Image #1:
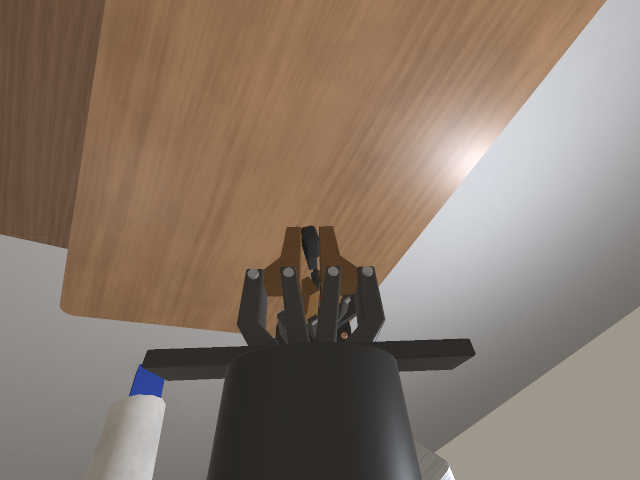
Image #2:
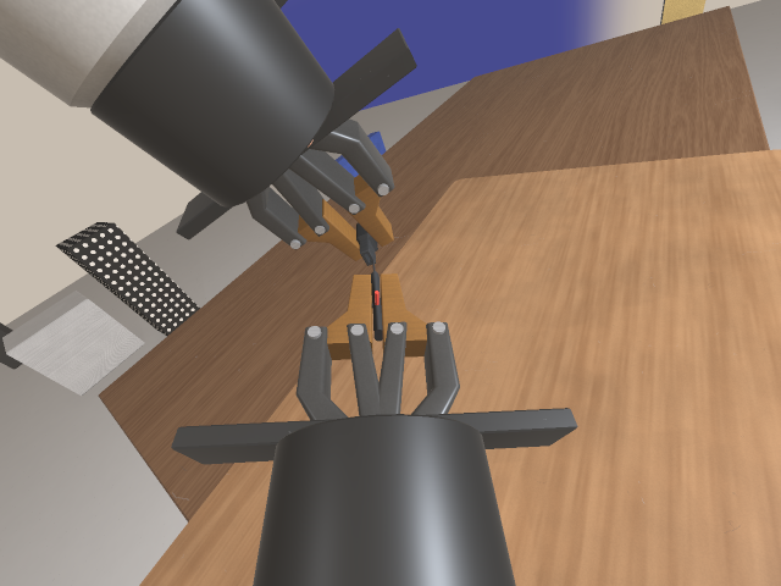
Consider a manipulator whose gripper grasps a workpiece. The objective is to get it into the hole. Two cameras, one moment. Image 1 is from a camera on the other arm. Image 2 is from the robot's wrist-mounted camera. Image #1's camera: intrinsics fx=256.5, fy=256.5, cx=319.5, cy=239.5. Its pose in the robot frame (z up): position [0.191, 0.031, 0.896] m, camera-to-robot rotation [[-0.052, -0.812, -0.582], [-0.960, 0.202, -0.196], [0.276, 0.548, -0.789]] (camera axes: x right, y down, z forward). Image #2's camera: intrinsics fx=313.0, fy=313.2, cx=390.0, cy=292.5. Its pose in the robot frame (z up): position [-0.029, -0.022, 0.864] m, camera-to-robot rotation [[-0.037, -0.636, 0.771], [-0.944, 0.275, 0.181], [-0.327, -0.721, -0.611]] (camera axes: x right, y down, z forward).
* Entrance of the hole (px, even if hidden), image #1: (311, 263)
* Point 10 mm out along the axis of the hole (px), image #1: (311, 274)
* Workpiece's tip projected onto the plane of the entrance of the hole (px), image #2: (373, 257)
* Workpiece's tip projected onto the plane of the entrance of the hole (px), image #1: (315, 262)

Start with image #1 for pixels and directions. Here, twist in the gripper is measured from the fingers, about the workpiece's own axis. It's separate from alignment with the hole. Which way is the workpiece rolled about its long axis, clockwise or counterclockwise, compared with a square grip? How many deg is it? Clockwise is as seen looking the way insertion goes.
Unclear from this view: somewhere between 13.0 deg clockwise and 18.0 deg counterclockwise. A closer look or another angle would help.
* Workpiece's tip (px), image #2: (373, 264)
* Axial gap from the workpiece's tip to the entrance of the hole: 5.1 mm
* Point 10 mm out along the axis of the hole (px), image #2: (368, 273)
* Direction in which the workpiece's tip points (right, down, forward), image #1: [0.01, -0.70, -0.72]
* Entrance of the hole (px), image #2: (368, 258)
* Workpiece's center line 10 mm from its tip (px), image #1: (315, 278)

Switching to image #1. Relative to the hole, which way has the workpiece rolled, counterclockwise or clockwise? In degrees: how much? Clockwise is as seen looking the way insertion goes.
Hard to tell from this view: somewhere between 38.0 deg clockwise and 7.0 deg clockwise. A closer look or another angle would help.
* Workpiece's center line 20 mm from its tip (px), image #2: (376, 297)
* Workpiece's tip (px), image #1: (315, 268)

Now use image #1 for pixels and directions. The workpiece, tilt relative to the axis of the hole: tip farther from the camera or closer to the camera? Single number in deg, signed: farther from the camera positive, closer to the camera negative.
-2.3
